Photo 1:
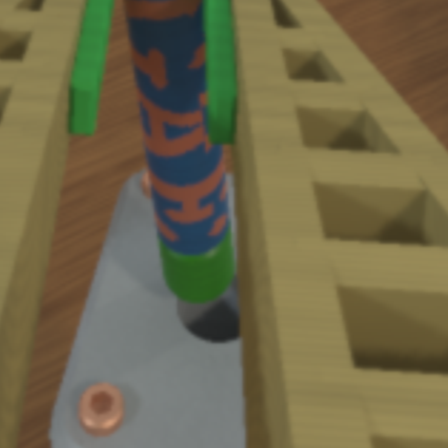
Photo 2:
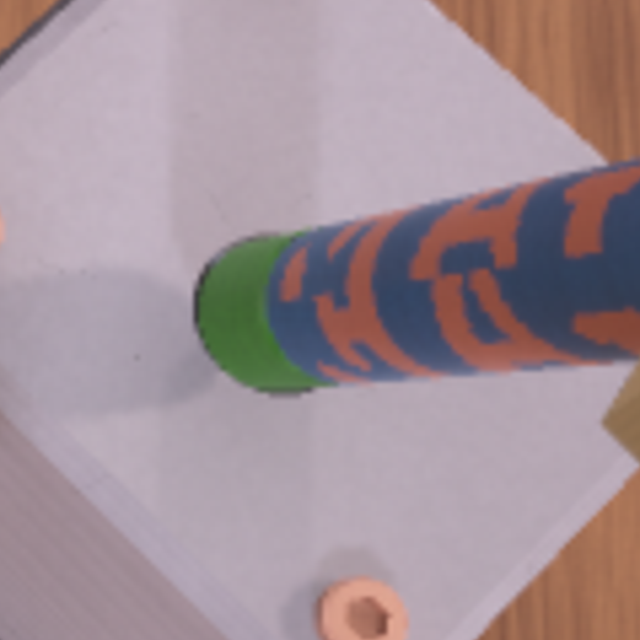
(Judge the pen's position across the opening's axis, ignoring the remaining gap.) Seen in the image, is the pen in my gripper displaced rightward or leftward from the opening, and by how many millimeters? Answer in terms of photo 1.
Leftward, 2.1 mm
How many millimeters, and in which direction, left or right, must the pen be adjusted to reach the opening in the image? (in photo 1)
2.1 mm, right
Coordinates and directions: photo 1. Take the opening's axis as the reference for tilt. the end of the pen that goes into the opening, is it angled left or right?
right
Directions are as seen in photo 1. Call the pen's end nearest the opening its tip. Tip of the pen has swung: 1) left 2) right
2
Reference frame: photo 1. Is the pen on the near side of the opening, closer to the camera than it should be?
No
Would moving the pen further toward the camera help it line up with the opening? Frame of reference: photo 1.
Yes
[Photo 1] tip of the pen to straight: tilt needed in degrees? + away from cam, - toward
-10°
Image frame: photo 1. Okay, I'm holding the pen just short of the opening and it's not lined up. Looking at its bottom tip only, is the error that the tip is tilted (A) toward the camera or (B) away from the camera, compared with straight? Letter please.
B
